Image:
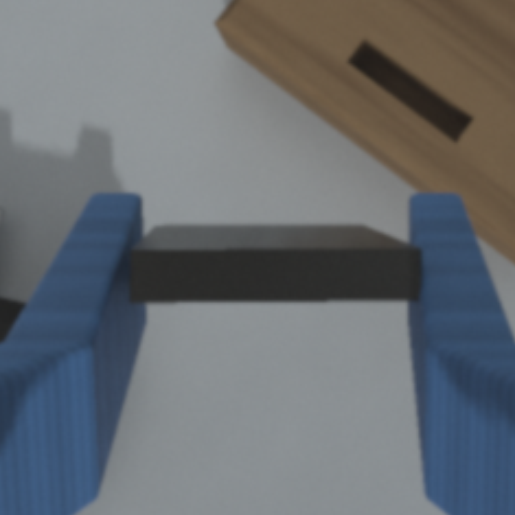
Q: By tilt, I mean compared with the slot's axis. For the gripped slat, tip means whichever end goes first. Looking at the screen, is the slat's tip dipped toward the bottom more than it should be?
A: No
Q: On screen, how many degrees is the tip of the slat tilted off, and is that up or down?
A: 3.8°, up
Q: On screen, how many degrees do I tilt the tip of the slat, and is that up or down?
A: 3.8°, down
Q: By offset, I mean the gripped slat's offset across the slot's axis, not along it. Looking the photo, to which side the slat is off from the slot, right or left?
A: Left
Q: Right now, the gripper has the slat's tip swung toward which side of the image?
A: Left
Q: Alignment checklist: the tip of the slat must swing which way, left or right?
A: right
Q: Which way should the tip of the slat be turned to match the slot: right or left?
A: Right
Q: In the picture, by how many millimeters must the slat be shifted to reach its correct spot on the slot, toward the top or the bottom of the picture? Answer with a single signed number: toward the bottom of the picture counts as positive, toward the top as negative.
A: -28.6 mm
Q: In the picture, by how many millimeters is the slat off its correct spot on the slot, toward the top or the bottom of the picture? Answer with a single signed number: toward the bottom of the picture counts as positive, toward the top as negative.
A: +28.6 mm
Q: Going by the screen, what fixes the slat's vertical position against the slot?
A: Bring it higher
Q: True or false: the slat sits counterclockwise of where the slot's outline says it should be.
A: True.
